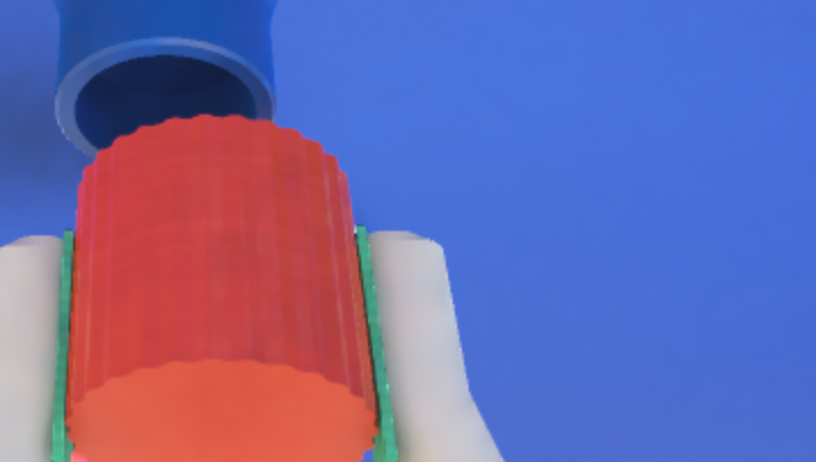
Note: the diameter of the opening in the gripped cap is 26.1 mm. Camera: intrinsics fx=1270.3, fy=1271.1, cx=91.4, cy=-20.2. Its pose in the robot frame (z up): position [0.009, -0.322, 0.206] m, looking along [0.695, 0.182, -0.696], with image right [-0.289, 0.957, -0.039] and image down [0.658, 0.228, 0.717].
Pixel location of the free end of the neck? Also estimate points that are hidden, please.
x=165, y=114
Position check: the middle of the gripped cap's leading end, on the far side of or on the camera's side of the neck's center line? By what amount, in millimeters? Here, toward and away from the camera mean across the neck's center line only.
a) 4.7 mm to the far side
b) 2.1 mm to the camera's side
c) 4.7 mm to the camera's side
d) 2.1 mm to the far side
a
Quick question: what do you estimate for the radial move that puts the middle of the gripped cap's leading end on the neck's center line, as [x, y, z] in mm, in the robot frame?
[-2.6, -6.5, 0.0]
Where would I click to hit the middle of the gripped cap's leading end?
x=212, y=198
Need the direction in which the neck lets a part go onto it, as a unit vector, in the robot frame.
[0.00, 0.00, -1.00]
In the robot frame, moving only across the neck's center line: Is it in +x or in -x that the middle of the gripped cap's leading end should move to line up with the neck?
-x
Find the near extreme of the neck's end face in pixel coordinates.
x=162, y=44
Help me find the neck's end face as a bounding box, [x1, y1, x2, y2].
[59, 44, 272, 177]
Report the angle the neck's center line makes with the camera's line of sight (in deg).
52°
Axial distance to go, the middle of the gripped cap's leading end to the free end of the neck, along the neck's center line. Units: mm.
8.1 mm
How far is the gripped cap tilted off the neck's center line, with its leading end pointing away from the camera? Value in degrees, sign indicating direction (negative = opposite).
0
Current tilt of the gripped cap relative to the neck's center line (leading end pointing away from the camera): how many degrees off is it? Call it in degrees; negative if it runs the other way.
0
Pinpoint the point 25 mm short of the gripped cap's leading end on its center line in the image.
x=219, y=413
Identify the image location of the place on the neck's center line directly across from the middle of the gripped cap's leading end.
x=165, y=173
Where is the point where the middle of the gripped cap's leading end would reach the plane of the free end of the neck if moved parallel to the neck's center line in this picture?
x=210, y=139
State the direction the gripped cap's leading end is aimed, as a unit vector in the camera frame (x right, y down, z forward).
[0.04, -0.72, 0.70]
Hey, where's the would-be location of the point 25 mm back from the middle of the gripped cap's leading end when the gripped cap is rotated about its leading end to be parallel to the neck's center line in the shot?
x=219, y=413
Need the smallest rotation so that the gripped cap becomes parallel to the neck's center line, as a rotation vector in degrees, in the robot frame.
[0, 0, 0]
